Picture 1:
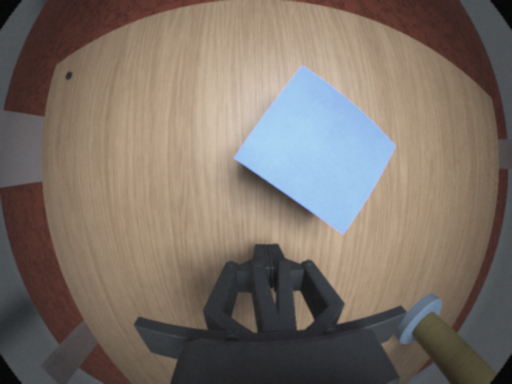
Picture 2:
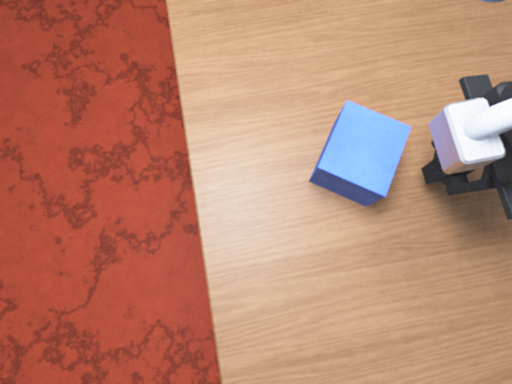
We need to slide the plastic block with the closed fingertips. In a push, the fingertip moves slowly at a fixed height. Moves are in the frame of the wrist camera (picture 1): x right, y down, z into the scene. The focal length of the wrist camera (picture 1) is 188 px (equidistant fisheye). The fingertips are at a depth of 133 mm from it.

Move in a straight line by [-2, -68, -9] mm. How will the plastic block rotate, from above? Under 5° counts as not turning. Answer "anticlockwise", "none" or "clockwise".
clockwise

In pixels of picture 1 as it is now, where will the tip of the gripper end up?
[264, 158]

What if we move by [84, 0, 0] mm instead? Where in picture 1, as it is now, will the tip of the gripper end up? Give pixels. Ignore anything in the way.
[366, 246]

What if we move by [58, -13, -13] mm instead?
[347, 237]
